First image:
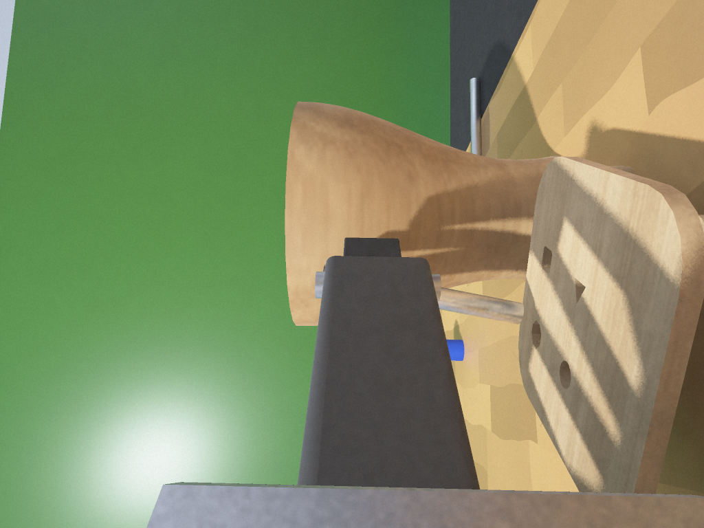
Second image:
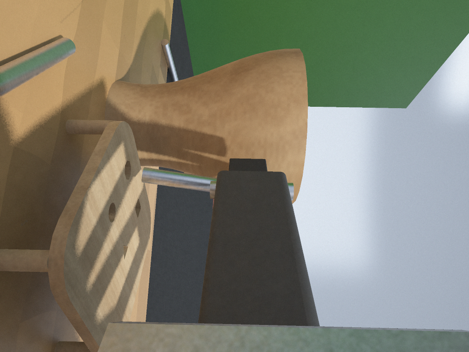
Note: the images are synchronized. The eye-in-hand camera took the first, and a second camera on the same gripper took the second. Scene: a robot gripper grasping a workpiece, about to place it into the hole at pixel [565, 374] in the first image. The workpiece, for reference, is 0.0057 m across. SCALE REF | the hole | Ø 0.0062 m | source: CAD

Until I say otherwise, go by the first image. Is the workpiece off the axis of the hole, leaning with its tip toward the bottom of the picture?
Yes
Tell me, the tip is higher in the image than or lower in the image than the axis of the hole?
Higher
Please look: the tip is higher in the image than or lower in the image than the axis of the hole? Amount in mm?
14.2 mm higher
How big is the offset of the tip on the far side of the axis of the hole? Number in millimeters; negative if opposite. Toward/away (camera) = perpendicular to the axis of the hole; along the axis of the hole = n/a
+18.4
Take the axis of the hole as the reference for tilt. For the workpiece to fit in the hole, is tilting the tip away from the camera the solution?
No
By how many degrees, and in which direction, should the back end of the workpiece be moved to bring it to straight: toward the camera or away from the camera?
4.4°, away from the camera
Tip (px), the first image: (519, 313)
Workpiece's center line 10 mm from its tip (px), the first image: (481, 306)
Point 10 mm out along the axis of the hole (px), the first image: (519, 373)
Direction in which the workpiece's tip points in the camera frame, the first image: [0.98, 0.19, 0.04]
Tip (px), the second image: (143, 174)
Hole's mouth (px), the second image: (112, 212)
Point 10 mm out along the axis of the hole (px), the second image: (143, 213)
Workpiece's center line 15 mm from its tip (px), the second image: (183, 180)
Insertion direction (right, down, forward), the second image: [-1.00, -0.02, 0.01]
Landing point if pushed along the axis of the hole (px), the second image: (132, 174)
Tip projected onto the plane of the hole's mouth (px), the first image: (535, 313)
